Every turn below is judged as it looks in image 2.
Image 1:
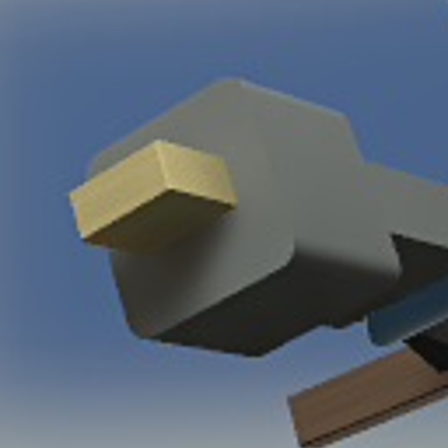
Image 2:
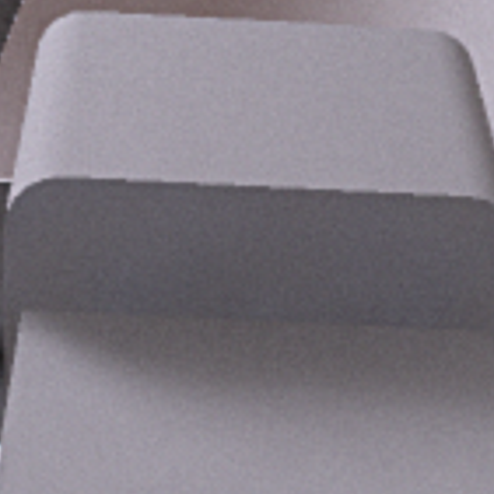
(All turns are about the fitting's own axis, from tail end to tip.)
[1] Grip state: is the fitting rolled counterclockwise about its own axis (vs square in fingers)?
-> no

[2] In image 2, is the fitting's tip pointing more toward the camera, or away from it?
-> away
